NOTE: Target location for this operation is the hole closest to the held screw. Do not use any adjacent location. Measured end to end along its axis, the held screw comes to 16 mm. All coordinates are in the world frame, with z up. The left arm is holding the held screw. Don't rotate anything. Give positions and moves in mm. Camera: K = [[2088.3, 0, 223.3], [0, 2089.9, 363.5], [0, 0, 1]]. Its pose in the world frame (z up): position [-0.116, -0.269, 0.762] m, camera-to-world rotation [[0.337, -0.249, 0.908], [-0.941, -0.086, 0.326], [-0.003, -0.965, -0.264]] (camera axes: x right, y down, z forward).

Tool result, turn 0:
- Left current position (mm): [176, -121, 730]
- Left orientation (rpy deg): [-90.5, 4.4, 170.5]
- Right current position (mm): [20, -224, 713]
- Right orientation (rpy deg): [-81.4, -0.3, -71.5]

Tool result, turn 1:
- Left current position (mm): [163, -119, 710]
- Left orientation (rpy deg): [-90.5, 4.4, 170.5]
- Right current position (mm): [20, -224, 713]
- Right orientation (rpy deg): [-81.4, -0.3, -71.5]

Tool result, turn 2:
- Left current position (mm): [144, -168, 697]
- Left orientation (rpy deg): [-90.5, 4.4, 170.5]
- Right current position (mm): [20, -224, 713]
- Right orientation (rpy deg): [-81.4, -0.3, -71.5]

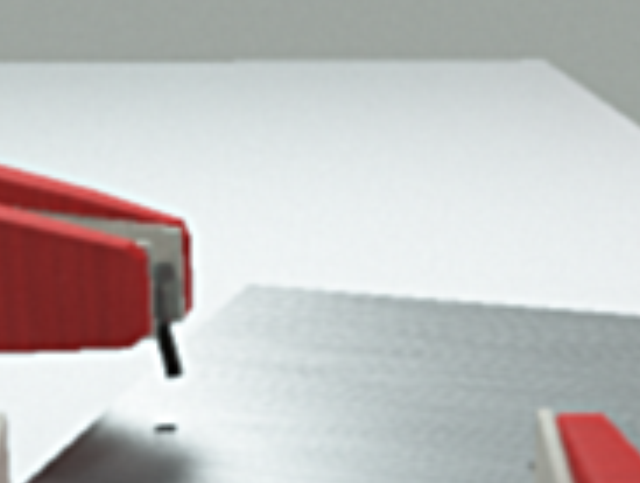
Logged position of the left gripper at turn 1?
[163, -119, 710]

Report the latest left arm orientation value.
[-90.5, 4.4, 170.5]

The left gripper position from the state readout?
[144, -168, 697]
